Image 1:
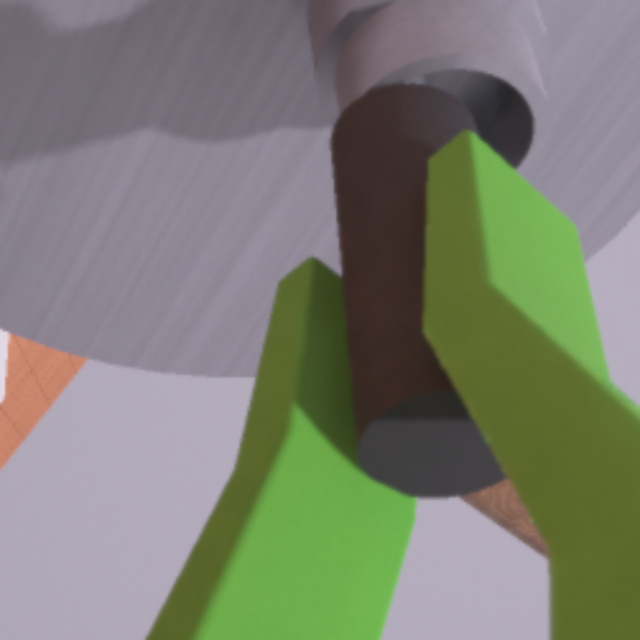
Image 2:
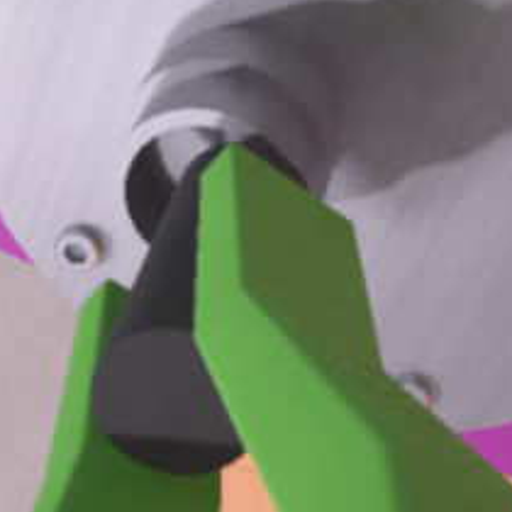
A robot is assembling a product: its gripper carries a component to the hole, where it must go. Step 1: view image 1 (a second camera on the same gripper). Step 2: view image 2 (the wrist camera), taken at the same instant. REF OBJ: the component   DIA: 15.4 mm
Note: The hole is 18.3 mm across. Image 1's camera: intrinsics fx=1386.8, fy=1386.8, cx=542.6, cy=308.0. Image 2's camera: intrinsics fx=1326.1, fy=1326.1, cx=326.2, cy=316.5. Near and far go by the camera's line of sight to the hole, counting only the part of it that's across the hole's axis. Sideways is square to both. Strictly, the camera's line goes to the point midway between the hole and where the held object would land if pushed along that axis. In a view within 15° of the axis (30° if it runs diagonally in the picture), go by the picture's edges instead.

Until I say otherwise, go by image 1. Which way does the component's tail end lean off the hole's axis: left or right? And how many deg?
left, 2 degrees
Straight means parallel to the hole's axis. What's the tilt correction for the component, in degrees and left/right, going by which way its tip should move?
2° left
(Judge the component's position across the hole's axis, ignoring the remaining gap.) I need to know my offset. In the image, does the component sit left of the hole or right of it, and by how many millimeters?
Left of it, 4.7 mm
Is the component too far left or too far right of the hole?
left
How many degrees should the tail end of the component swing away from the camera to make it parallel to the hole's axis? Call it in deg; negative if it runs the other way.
1
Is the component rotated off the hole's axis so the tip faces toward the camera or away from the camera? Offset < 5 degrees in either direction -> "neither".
neither
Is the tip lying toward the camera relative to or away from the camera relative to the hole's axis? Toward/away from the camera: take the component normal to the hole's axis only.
toward
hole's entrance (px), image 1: x=449, y=138
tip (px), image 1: x=404, y=141
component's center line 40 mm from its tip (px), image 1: x=447, y=446
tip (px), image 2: x=244, y=204
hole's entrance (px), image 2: x=202, y=200
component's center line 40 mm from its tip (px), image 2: x=176, y=404
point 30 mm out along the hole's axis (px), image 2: x=136, y=336
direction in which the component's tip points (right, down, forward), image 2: [0.09, -0.51, 0.86]
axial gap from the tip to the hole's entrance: 0.4 mm
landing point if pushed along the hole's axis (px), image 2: x=244, y=203
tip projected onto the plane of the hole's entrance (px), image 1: x=404, y=139
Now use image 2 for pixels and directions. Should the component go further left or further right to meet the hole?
left
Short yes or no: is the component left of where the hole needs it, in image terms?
No
